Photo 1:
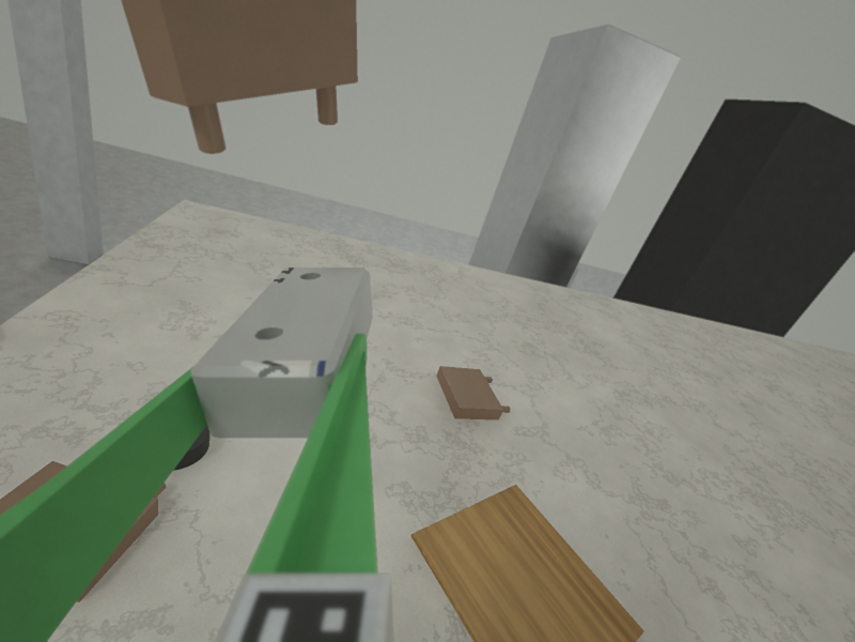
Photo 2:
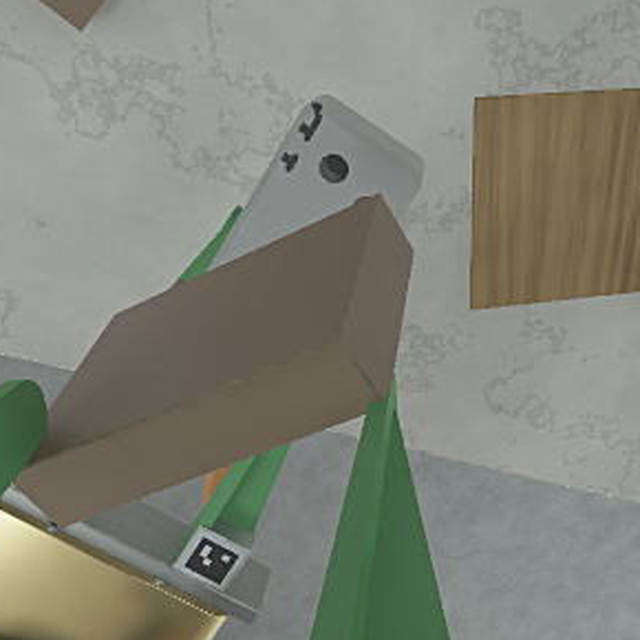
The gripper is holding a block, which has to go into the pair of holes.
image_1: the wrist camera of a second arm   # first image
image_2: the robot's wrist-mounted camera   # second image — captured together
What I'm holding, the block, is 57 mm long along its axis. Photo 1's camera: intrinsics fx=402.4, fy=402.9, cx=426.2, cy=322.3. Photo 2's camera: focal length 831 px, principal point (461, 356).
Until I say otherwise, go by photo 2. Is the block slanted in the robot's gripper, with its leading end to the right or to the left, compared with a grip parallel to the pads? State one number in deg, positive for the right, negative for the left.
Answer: 3
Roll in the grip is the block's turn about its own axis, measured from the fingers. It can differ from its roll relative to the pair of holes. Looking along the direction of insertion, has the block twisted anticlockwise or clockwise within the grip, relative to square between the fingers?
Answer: anticlockwise
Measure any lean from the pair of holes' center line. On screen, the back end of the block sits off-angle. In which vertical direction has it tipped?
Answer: Down
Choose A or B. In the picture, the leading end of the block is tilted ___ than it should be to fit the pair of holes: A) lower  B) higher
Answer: B
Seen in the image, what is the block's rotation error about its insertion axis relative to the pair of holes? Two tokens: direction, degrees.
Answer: clockwise 29
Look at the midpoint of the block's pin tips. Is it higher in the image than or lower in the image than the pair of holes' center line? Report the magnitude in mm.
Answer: higher, 10 mm
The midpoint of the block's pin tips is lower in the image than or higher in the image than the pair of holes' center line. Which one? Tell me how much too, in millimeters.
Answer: higher, 10 mm
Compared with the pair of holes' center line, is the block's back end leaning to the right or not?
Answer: no
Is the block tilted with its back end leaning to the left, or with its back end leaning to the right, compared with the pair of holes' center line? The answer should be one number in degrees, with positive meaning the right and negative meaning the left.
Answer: -2
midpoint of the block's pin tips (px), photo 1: (278, 135)
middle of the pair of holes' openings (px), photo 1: (292, 300)
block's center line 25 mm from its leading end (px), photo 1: (263, 28)
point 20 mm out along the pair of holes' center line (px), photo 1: (282, 237)
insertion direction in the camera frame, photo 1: [0.00, 0.89, 0.46]
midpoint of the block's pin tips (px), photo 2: (273, 252)
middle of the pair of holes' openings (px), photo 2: (290, 239)
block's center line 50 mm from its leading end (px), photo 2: (201, 411)
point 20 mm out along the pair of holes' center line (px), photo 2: (274, 262)
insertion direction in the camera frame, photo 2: [-0.01, -0.40, 0.92]
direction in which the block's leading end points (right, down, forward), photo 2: [0.04, -0.58, 0.81]
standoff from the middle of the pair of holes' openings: 47 mm
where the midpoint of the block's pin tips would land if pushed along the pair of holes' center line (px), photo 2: (311, 200)
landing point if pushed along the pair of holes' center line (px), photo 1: (301, 286)
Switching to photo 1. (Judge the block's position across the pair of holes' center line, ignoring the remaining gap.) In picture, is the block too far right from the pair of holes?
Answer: Yes
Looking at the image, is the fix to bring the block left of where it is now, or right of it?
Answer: The fix is to bring it left.
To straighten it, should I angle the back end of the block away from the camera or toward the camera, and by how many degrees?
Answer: Away from the camera, 12 degrees
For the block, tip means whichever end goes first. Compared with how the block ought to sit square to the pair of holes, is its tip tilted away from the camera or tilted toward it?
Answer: Away from the camera
